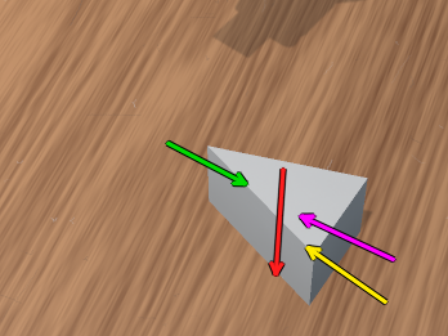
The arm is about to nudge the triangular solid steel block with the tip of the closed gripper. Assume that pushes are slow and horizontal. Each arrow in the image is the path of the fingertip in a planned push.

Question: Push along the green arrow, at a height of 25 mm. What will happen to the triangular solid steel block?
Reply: It slides along with almost no turn.
